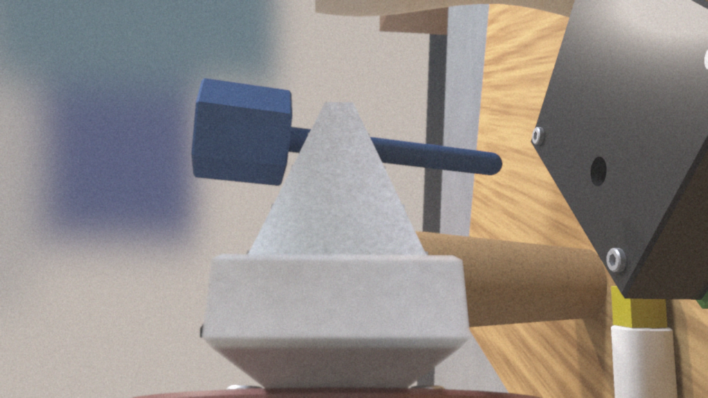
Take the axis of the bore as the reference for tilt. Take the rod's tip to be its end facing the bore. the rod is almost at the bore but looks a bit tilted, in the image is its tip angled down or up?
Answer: its tip is angled down.

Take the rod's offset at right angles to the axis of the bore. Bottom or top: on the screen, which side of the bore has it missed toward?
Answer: top

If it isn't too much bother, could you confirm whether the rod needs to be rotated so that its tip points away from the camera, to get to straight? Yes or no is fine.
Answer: No

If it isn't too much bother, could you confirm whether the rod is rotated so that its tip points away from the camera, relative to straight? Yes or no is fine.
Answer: Yes

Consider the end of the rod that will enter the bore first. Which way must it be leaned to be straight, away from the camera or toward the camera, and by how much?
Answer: Toward the camera, 8°
